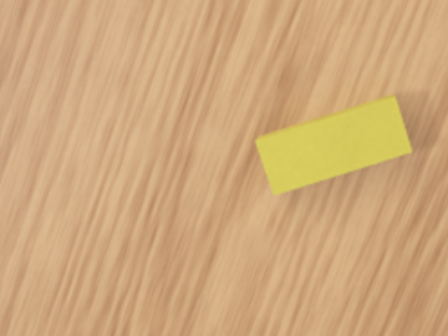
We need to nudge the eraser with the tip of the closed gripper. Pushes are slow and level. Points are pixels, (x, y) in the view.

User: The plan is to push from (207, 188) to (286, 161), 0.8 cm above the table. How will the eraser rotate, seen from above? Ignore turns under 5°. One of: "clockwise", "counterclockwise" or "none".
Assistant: none
